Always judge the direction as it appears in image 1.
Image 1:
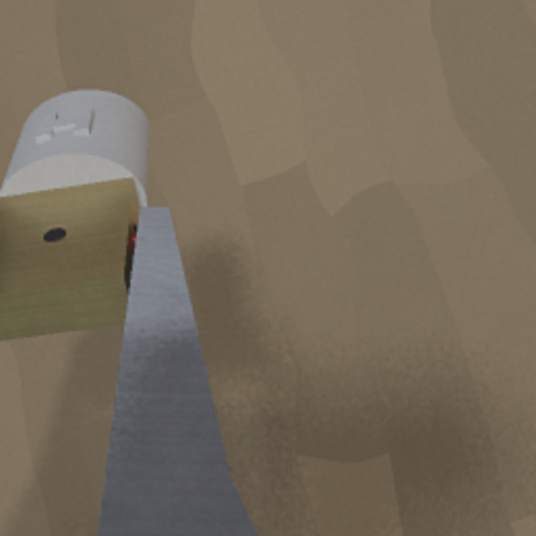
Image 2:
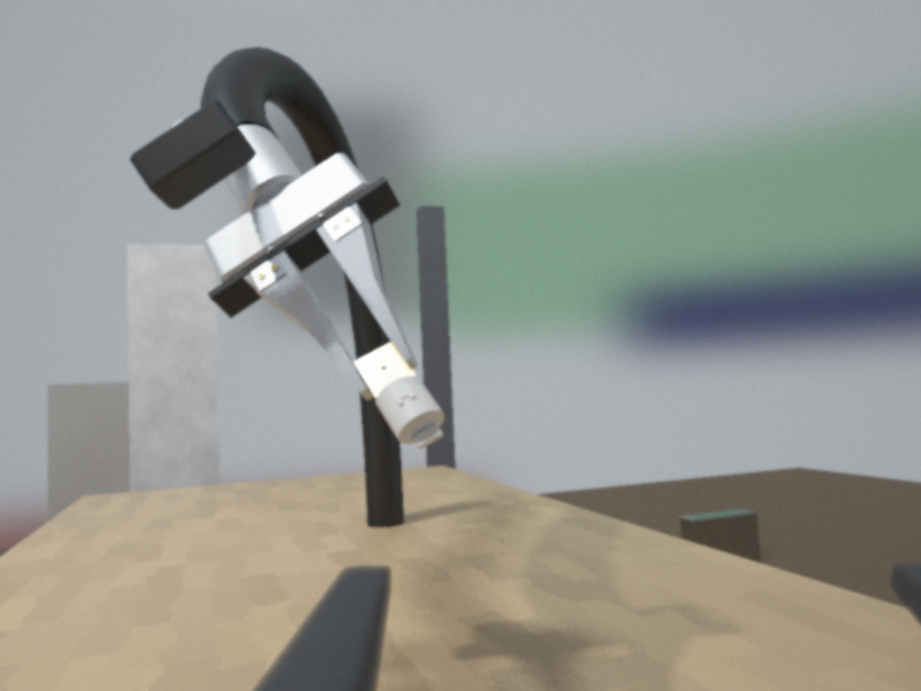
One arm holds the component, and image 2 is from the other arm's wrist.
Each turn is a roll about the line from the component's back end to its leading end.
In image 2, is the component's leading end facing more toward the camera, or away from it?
toward
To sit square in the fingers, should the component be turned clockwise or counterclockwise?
clockwise
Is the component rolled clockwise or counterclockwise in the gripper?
counterclockwise
